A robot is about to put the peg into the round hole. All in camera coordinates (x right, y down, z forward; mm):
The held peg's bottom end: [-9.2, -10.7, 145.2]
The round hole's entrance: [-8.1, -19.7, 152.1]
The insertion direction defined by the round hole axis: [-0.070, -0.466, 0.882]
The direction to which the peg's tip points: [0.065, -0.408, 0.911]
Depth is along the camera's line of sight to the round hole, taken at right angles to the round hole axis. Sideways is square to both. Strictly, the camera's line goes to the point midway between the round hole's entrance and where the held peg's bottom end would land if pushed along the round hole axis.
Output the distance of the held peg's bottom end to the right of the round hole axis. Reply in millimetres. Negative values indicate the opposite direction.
-1.9
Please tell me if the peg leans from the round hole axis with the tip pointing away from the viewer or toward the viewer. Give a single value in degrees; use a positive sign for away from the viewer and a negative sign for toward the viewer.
4
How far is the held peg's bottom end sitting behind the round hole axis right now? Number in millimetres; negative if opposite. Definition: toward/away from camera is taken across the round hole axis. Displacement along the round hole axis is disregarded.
4.7
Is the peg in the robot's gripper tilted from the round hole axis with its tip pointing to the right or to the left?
Right
